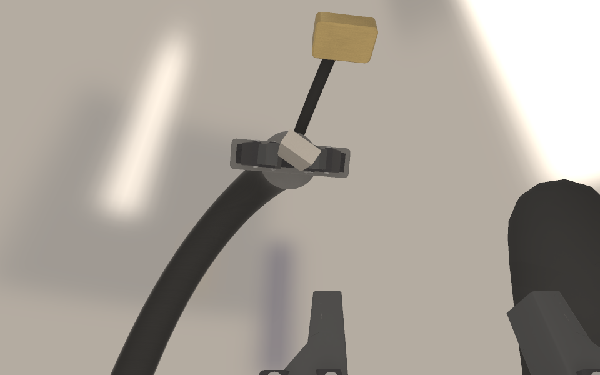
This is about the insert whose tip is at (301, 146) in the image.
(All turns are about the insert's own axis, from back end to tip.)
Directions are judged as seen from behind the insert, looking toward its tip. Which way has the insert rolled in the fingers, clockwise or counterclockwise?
counterclockwise

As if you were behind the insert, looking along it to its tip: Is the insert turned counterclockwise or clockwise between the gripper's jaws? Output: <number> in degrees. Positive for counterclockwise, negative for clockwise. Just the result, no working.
+30

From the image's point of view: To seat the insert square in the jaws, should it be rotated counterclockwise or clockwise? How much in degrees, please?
counterclockwise, 30°

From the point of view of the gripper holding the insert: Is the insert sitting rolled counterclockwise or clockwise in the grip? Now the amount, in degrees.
counterclockwise, 30°
